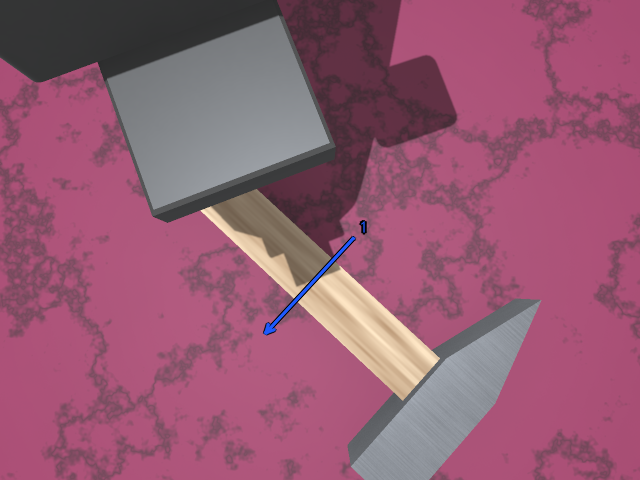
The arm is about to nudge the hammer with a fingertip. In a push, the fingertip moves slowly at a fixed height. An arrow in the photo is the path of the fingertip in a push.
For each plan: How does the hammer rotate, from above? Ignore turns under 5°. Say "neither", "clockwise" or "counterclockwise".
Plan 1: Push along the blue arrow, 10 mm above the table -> counterclockwise
